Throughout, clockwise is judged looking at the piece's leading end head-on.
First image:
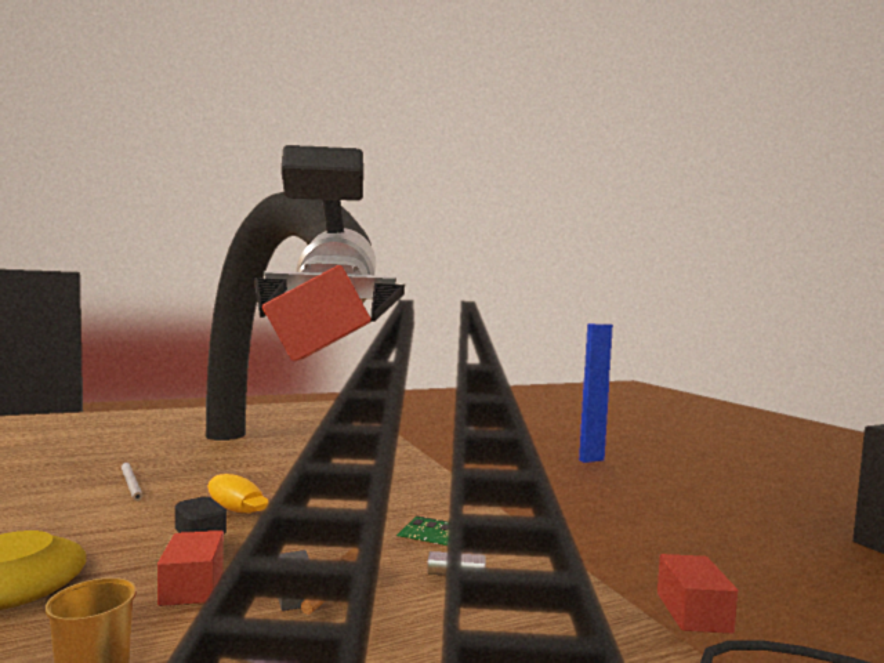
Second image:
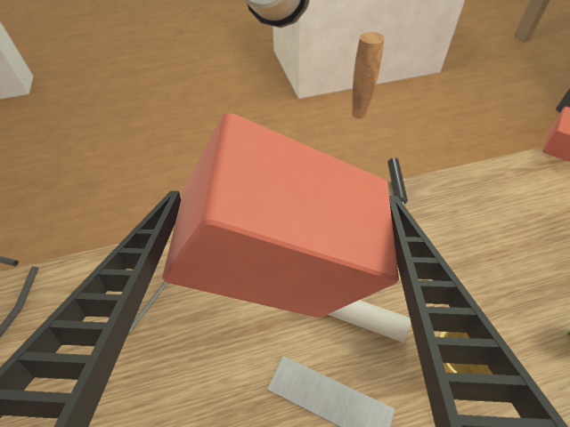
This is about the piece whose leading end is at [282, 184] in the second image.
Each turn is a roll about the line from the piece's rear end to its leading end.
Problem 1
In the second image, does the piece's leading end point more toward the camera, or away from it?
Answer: Away
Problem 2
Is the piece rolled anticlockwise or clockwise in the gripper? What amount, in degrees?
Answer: 31° anticlockwise
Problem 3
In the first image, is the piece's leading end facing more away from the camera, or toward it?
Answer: Toward
